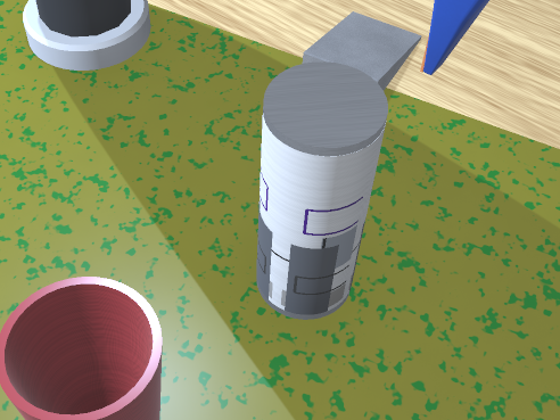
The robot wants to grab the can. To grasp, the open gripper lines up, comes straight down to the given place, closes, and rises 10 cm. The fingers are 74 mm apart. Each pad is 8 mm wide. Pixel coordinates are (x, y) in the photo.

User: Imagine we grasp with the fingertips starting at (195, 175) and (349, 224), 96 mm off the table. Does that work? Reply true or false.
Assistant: false
